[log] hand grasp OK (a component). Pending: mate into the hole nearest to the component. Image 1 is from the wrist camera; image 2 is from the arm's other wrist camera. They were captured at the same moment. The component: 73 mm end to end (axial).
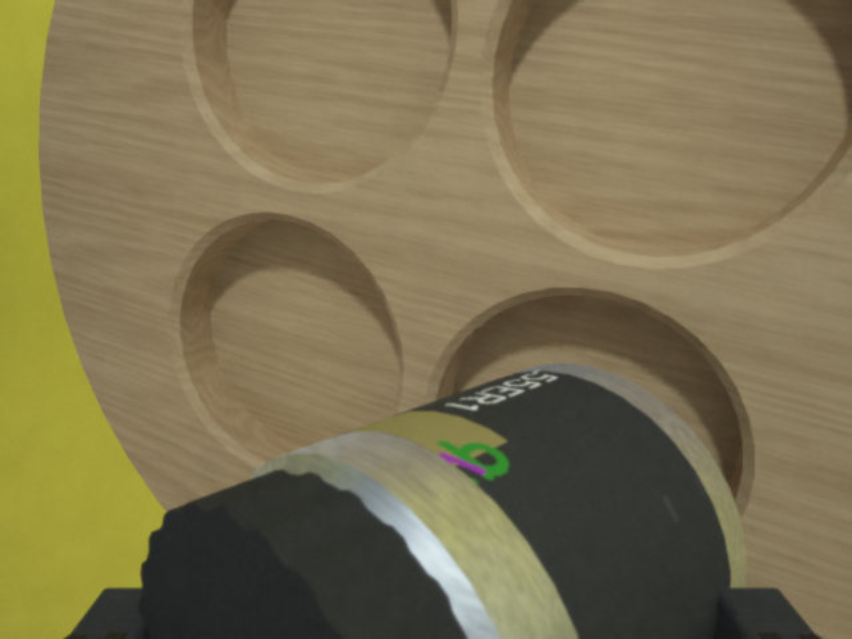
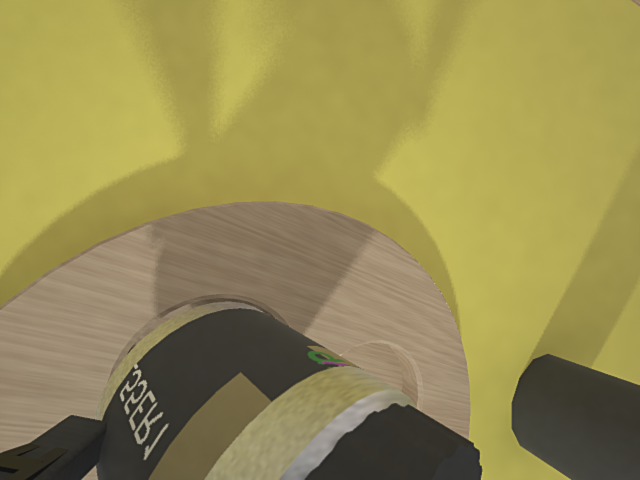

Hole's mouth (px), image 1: (572, 448)
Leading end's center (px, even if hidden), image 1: (585, 513)
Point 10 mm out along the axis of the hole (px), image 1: (563, 468)
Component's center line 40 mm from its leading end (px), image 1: (448, 610)
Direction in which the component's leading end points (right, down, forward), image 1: [0.68, -0.15, 0.72]
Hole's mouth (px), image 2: (215, 385)
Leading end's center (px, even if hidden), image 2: (206, 388)
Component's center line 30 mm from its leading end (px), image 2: (254, 449)
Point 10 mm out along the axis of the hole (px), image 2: (218, 399)
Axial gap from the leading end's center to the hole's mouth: 14.9 mm
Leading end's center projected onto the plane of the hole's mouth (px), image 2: (203, 368)
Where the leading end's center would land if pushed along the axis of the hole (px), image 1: (598, 478)
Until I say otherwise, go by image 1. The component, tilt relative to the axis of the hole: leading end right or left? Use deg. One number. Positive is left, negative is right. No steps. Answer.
-20
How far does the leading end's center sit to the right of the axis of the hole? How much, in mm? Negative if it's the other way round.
+7.0
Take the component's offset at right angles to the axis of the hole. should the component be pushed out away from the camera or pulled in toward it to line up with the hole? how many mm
pulled in toward the camera, 4.2 mm
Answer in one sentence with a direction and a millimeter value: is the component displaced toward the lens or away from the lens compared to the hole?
It is displaced 4.2 mm away from the lens.
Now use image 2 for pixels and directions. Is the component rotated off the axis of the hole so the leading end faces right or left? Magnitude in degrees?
Left, 18°
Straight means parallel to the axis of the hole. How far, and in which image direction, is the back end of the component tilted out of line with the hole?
18° to the right
